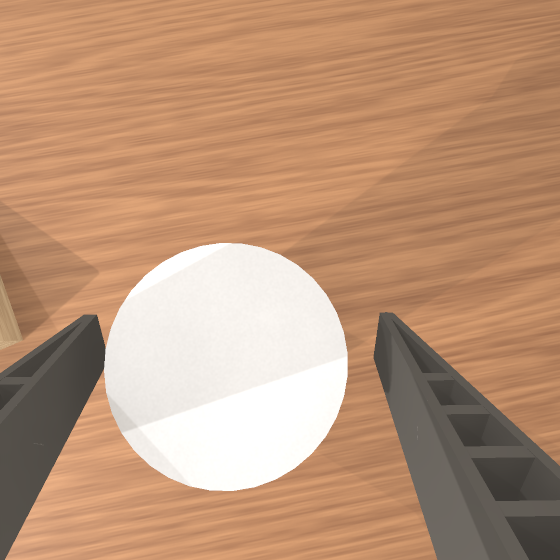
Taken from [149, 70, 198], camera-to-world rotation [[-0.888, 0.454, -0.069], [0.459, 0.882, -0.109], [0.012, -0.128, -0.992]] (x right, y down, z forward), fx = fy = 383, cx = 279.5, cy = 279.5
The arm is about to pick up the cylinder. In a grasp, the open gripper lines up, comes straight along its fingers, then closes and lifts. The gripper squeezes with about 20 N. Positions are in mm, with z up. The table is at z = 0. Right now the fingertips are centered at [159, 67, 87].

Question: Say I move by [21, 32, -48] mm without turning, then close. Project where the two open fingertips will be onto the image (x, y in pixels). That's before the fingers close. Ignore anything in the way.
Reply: [142, 432] and [339, 430]

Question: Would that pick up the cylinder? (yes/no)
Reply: no
